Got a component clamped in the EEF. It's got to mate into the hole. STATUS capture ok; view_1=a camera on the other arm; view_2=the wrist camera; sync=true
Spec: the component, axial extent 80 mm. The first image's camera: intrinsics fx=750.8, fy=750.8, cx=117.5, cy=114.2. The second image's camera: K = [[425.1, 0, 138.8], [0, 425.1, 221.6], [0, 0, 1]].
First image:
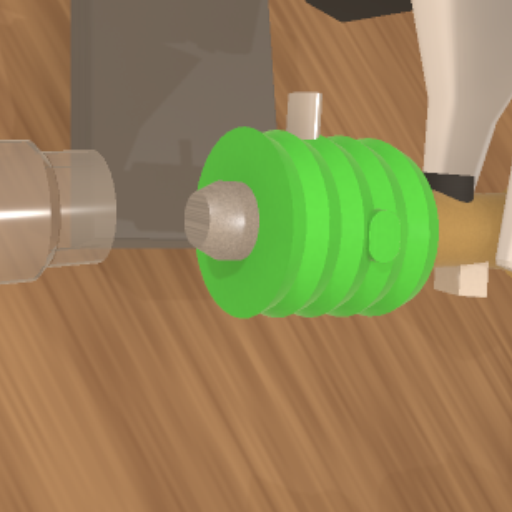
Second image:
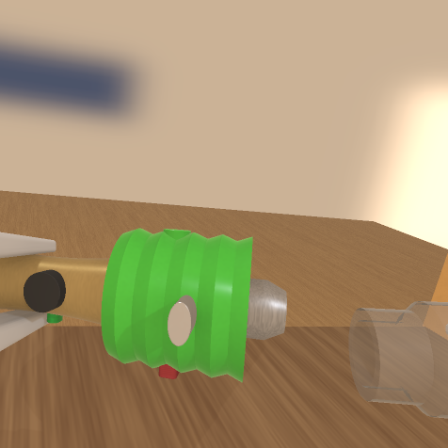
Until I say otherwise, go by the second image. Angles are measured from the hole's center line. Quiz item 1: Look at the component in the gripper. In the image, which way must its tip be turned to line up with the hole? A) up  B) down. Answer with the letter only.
A
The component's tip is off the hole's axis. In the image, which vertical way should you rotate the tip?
Up
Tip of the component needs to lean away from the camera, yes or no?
Yes
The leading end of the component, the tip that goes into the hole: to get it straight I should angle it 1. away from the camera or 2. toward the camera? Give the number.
1
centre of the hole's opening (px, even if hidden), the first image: (93, 206)
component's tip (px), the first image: (196, 219)
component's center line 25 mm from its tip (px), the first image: (354, 225)
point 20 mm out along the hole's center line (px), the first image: (225, 199)
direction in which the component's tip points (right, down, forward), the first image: [-0.93, -0.09, -0.36]
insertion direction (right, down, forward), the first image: [-0.91, 0.00, -0.42]
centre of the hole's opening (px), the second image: (362, 353)
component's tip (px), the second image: (284, 311)
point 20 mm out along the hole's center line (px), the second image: (236, 345)
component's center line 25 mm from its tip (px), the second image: (143, 295)
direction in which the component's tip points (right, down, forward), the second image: [0.97, 0.07, -0.25]
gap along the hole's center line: 12 mm
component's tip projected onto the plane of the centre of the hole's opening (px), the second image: (359, 315)
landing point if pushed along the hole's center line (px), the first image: (111, 224)
